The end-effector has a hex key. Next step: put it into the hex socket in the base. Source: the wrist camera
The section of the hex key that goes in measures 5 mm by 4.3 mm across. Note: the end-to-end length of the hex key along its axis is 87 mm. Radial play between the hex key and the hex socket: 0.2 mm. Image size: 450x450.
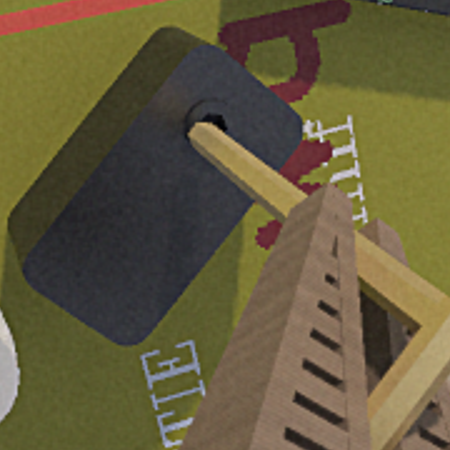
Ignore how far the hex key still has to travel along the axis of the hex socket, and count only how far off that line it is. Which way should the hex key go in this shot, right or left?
It should go right.
